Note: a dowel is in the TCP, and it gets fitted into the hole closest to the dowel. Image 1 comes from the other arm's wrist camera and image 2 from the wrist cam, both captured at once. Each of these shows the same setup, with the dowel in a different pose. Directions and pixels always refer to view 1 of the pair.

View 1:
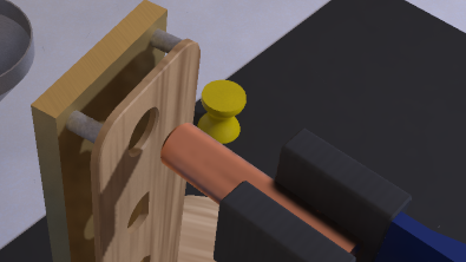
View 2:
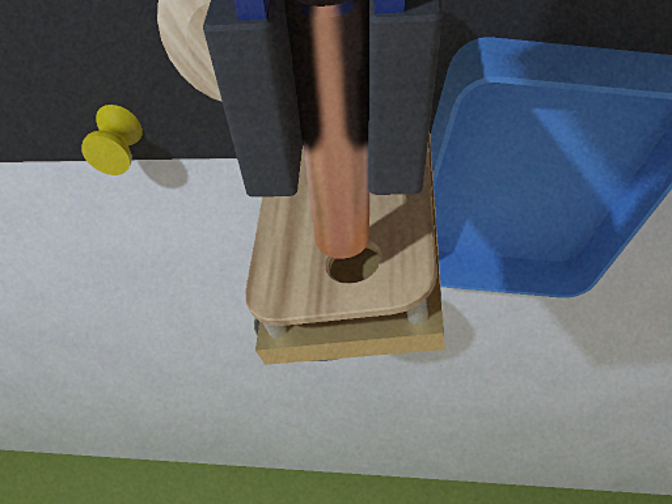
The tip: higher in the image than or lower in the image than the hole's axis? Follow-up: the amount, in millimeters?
1 mm higher
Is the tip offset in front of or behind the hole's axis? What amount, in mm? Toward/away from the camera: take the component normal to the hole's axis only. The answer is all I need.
1 mm in front
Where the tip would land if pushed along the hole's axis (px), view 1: (145, 126)

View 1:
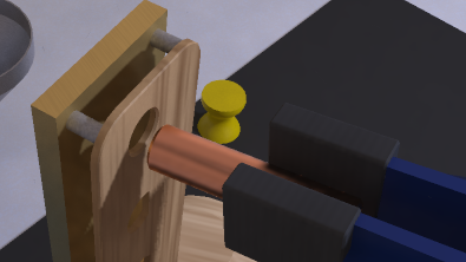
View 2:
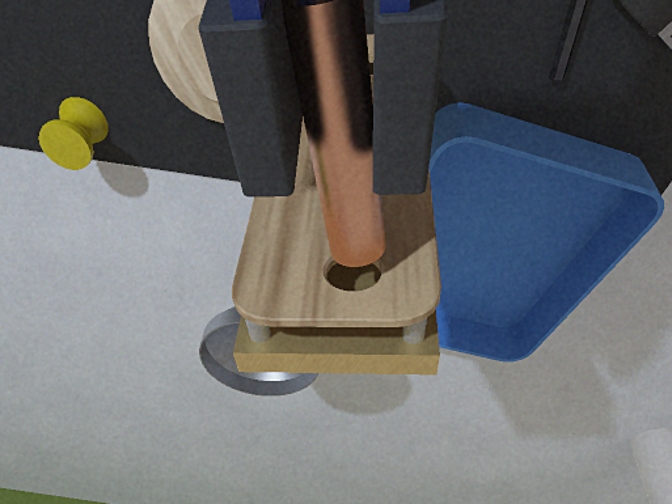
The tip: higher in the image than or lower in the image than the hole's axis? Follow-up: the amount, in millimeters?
2 mm lower
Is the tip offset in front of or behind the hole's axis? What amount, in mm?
0 mm
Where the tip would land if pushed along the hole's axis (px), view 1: (141, 137)
